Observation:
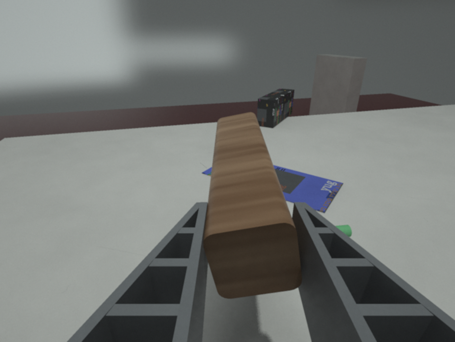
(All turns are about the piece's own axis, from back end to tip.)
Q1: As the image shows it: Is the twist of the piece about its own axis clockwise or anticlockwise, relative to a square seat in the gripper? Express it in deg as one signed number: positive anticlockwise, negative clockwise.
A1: 11.5
